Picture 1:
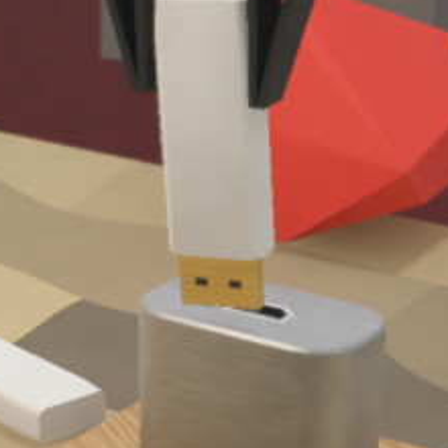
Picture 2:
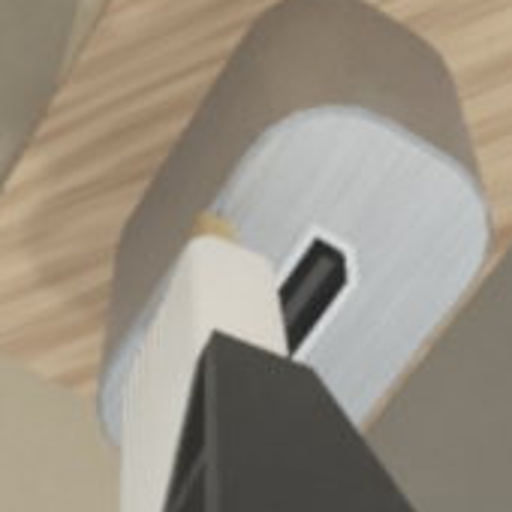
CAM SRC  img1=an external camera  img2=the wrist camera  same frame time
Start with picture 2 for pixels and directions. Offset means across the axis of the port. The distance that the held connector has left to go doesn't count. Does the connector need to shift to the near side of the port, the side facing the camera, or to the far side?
far
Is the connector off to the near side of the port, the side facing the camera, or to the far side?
near
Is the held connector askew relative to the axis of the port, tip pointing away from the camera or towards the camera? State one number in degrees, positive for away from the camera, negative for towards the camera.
+5
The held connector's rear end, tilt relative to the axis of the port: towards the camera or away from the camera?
towards
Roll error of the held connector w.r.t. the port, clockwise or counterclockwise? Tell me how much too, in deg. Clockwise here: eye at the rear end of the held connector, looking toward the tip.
counterclockwise, 8°
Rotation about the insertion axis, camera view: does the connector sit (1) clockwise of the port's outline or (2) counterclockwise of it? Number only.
2
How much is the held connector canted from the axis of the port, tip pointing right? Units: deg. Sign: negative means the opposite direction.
-3
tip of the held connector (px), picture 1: [225, 303]
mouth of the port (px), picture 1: [250, 307]
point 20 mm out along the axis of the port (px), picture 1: [254, 196]
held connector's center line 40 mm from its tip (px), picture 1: [210, 64]
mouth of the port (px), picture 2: [295, 309]
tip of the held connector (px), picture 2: [194, 288]
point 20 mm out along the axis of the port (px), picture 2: [302, 428]
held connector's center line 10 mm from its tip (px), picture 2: [197, 336]
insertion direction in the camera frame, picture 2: [0.00, -0.60, 0.80]
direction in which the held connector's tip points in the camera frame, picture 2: [-0.05, -0.54, 0.84]
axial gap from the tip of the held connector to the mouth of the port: 4.0 mm
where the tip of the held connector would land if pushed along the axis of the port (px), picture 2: [195, 266]
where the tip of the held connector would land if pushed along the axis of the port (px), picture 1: [224, 326]
